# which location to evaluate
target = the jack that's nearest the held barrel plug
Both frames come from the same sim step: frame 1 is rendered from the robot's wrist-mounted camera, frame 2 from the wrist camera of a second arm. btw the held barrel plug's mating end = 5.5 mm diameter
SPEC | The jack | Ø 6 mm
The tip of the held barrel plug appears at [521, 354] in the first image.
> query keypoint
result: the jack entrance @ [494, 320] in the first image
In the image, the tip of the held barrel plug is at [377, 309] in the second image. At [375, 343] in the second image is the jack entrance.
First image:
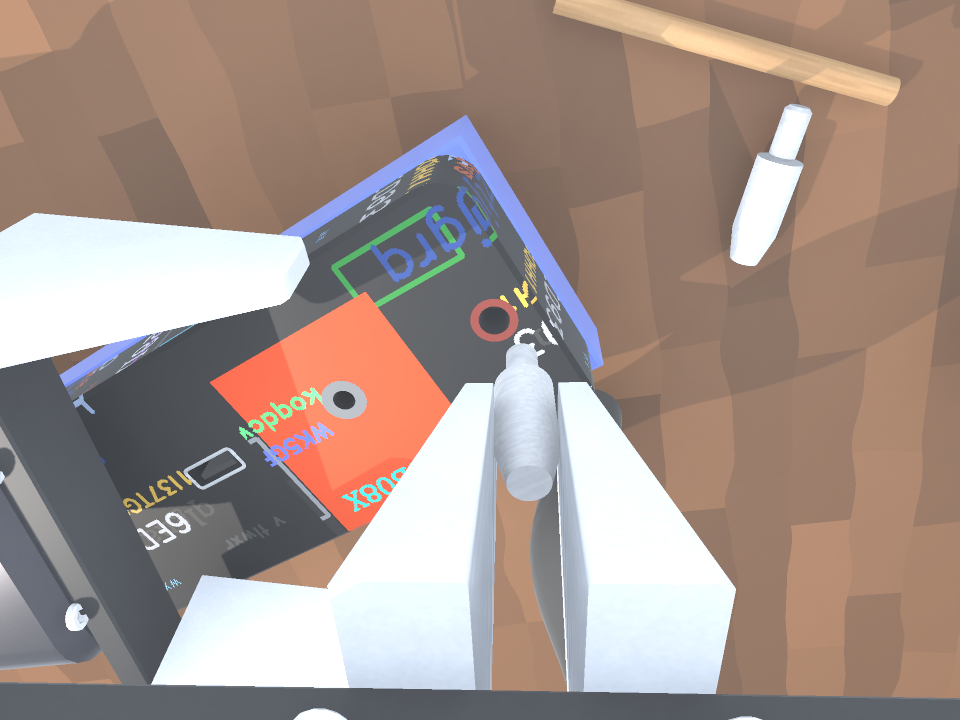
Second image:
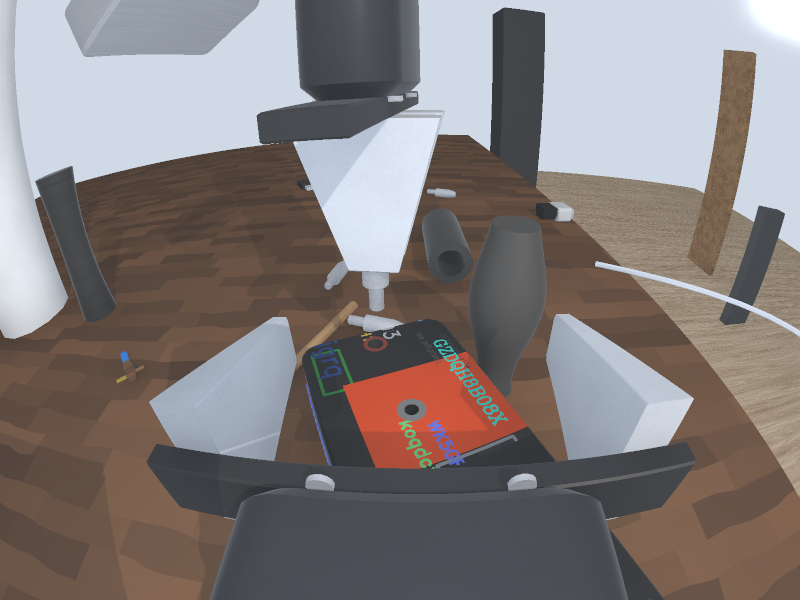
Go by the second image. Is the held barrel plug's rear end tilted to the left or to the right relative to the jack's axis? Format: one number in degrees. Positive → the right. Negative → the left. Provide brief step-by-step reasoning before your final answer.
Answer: Tip at [377, 309]
10 mm back along its center line: [375, 285]
If it were straight, that would be at [375, 286]
The difference has a component of 0.3 px to the right
At about 2.77 px/mm, that's 0.3 / 2.77 = 0.1 mm
Its rear end leans asin(0.1 / 10) = 1° that way, so its tip points to the left
So: 1
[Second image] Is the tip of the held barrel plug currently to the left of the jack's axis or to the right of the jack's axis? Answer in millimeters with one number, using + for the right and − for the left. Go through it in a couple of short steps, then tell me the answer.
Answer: Tip at [377, 309], jack at [375, 343]
Gap along the axis ≈ 12.5 mm
Pushed straight in, it lands at [378, 335]
Its miss has a component of 3.9 px to the right
Scale that way ≈ 2.58 px/mm
Offset = 3.9 / 2.58 = 1.5 mm
So: 1.5
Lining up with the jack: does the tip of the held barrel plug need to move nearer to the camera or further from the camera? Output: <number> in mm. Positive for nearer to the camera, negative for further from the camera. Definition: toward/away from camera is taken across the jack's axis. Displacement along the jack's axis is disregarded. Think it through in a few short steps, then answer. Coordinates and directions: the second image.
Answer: The second image: tip at [377, 309], jack at [375, 343]
The first image: tip at [521, 354], jack at [494, 320]
Let g be the gap along the axis, d the offset away from the second image's camera, and s the offset to the right in the second image
s ≈ 1.5 mm
In the second image it looks 12.9 mm out along the axis: 0.78 g + 0.62 d = 12.9
In the first image it looks 5.2 mm across the axis (right is positive): 0.95 d + 0.32 s = 5.2
Solving: g = 12.6 mm, d = 5.0 mm
So: 5.0
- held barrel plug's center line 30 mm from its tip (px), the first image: [528, 463]
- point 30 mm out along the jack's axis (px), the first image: [488, 409]
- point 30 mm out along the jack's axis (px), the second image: [370, 274]
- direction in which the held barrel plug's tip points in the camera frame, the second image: [0.02, 0.86, 0.51]
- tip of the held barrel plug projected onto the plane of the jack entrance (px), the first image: [521, 321]
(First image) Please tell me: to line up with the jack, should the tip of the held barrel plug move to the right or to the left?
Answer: left
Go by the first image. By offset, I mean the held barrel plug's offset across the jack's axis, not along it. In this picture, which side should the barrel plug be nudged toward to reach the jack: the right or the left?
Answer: It should be nudged toward the left.
